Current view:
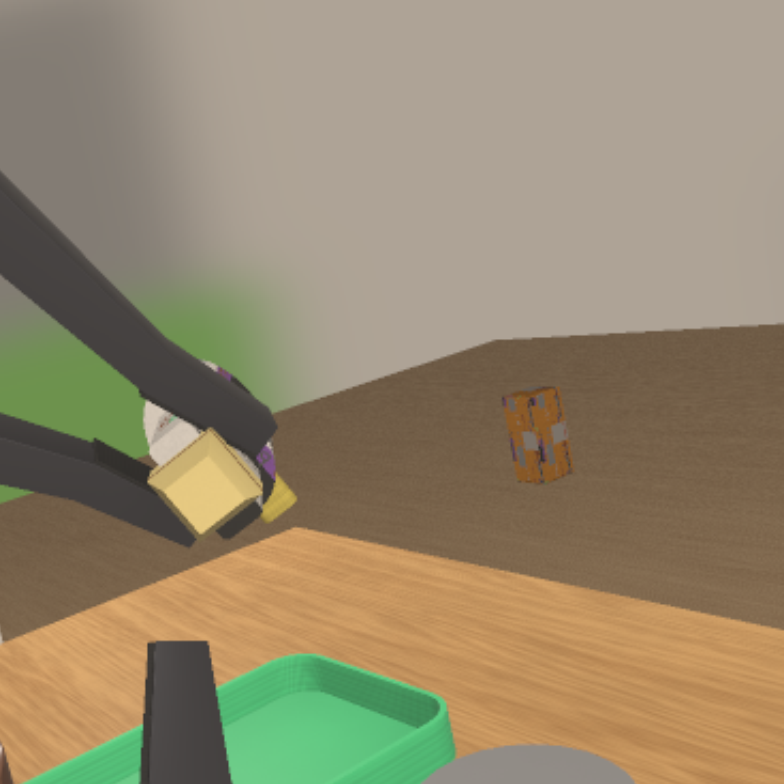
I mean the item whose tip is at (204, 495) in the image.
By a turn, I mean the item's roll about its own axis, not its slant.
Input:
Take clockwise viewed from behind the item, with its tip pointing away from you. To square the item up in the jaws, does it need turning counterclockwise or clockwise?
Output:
Clockwise
